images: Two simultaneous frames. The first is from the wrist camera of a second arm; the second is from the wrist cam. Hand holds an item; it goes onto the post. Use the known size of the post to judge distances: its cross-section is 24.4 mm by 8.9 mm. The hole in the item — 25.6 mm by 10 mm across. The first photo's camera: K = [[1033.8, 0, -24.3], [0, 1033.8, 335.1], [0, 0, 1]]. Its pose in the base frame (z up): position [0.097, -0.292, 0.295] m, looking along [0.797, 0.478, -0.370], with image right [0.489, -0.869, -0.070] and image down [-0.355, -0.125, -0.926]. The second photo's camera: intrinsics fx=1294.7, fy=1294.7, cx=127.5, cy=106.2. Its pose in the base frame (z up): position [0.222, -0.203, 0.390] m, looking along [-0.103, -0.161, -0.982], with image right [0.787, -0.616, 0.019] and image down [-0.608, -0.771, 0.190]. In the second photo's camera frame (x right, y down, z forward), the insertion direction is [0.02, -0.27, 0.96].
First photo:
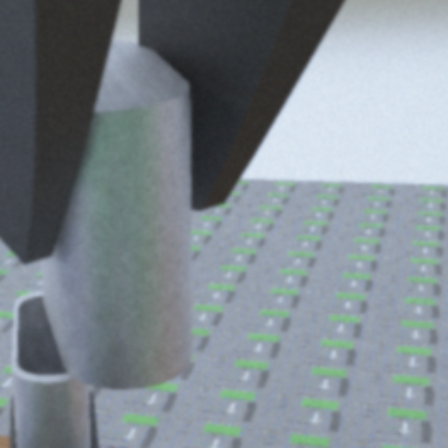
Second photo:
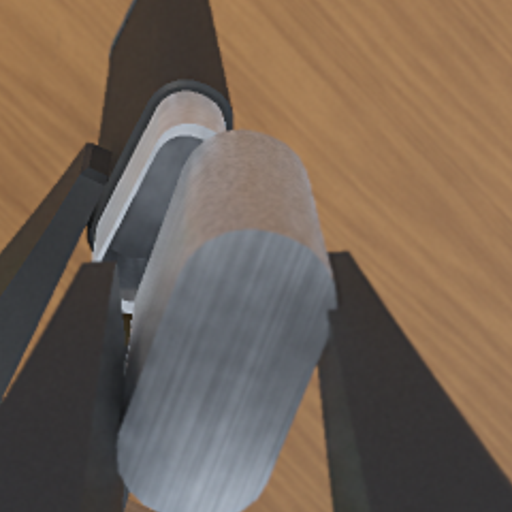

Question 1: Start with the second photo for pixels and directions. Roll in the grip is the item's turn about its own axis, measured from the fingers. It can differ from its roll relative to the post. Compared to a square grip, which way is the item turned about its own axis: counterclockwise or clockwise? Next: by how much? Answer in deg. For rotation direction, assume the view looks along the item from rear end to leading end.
Clockwise, 22.3°

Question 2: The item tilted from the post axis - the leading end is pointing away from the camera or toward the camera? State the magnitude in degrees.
Away, 0.5°

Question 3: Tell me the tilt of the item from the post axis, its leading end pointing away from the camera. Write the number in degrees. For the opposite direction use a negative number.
+0.5

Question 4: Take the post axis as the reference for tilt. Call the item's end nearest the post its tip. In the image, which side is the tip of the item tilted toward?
Right

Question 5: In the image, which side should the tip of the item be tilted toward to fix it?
Left

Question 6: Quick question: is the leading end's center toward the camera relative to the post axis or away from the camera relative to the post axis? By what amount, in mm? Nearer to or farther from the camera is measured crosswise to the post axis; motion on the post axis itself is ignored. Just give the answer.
Away, 4 mm

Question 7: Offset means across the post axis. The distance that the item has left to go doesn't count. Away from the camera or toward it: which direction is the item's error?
Away from the camera.

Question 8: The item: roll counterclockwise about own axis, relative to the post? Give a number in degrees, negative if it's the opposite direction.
+7.3

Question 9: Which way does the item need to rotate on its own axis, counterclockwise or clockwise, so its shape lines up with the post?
Clockwise
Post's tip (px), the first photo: (49, 332)
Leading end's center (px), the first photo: (113, 327)
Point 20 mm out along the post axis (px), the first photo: (42, 176)
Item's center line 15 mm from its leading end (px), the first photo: (107, 212)
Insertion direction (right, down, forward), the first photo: [0.07, 0.89, 0.46]
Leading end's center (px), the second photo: (219, 252)
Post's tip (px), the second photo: (159, 220)
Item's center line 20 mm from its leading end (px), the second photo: (222, 328)
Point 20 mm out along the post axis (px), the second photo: (160, 292)
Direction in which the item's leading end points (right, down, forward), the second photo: [0.06, -0.27, 0.96]
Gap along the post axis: 0 mm
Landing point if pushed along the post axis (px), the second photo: (219, 250)
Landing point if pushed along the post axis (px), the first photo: (113, 330)
